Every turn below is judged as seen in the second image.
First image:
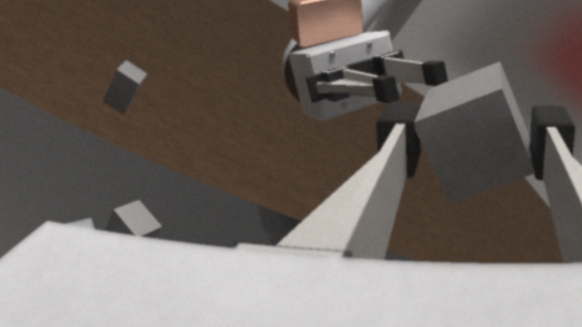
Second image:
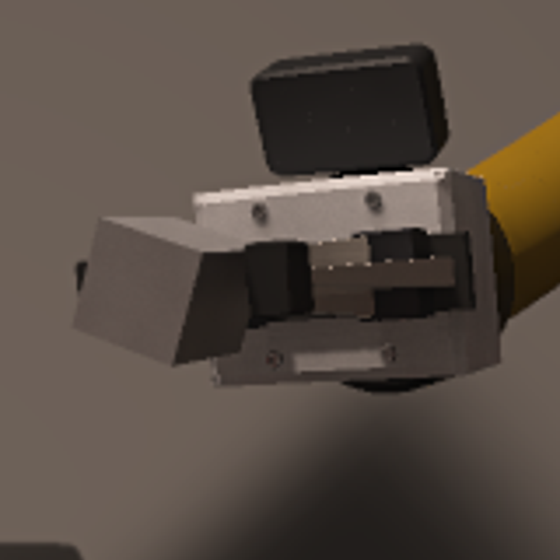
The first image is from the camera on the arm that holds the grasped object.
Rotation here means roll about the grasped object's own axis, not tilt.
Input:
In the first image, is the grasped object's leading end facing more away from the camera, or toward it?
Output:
away

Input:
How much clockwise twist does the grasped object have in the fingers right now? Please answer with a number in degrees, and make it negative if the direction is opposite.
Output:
23

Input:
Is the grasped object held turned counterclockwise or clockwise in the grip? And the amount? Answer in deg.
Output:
23° clockwise
